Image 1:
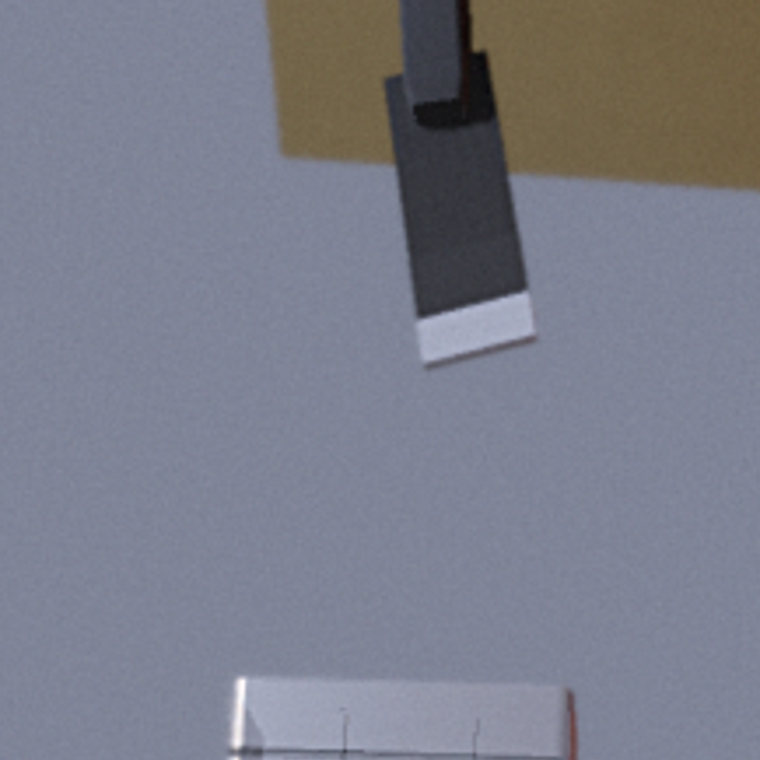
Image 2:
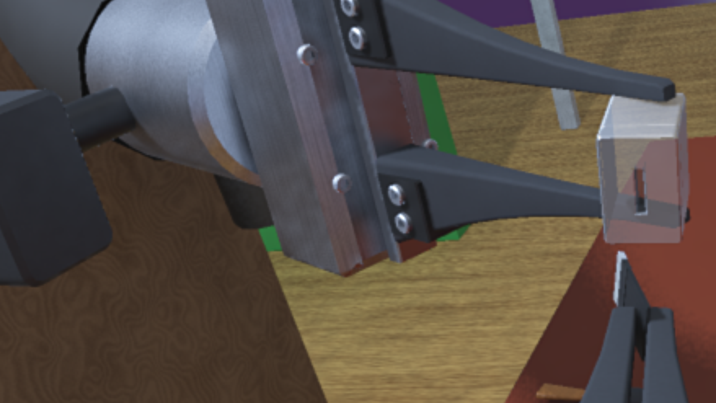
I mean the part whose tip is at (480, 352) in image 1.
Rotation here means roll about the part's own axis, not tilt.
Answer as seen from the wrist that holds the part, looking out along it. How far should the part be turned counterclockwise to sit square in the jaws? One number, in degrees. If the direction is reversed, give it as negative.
5
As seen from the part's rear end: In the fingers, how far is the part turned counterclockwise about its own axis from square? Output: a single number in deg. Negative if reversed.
-5
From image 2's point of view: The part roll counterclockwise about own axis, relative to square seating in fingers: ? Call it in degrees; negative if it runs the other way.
-5
